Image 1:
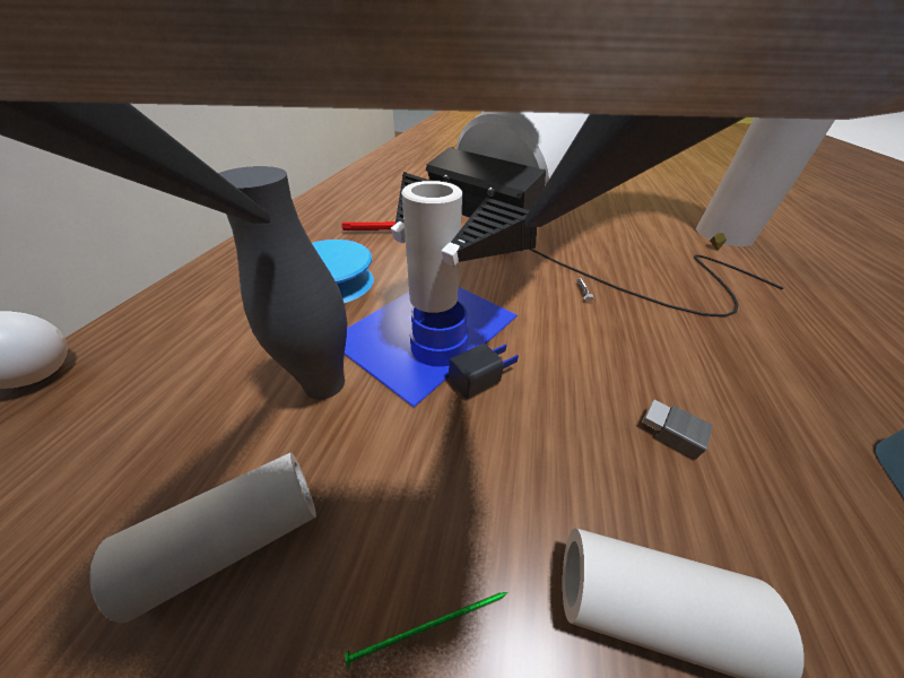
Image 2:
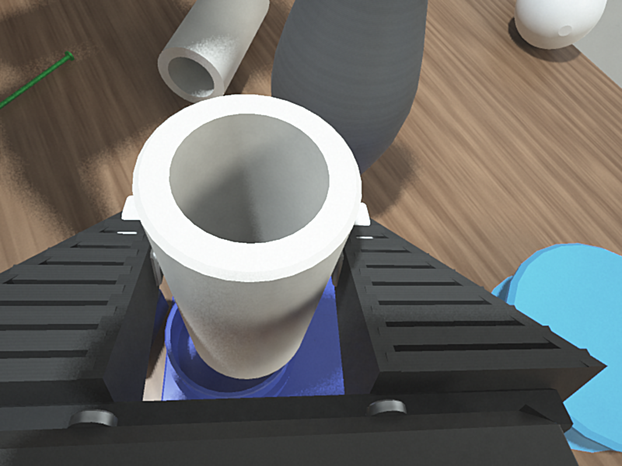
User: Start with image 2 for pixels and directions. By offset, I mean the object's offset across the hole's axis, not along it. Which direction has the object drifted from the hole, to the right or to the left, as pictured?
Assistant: It has drifted to the right.
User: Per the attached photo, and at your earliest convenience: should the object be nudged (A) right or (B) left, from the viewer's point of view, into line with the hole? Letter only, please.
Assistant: B
